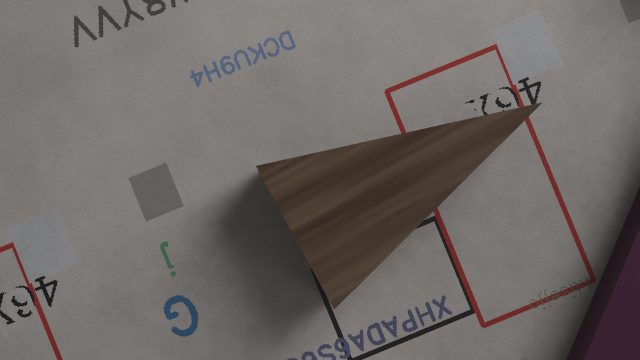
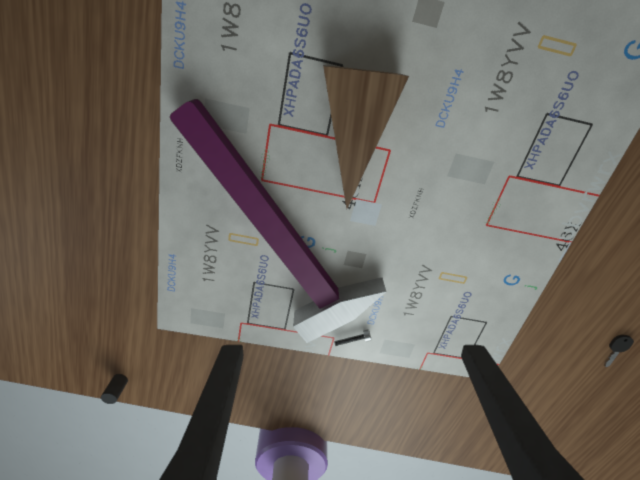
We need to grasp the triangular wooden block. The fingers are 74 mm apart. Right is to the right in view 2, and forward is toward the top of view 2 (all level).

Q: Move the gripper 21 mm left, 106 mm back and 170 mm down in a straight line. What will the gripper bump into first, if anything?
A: Nothing
